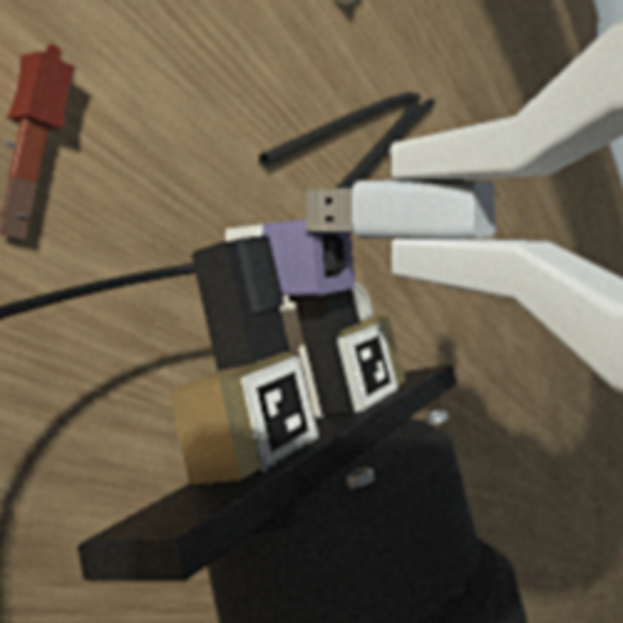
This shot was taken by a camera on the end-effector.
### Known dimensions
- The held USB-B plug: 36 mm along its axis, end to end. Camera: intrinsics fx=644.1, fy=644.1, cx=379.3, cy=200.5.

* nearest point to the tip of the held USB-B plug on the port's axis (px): (337, 254)
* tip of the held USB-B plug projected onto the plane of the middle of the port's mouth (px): (312, 210)

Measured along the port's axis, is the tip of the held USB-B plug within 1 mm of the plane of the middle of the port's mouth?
yes
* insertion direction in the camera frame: [-0.87, 0.11, 0.49]
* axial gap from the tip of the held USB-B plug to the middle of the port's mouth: 1 mm
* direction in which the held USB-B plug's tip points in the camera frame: [-0.88, 0.01, 0.48]

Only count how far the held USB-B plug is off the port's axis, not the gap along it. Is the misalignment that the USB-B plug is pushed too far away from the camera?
No
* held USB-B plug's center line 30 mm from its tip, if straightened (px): (451, 192)
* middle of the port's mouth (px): (334, 254)

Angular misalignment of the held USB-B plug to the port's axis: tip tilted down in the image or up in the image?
up

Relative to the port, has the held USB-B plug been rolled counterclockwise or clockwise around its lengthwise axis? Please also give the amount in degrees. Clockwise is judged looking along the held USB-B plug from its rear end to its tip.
Unclear from this view: somewhere between 19° clockwise and 9° counterclockwise. I'd look again from closer, or from another side.
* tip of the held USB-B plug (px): (315, 210)
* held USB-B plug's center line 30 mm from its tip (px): (452, 209)
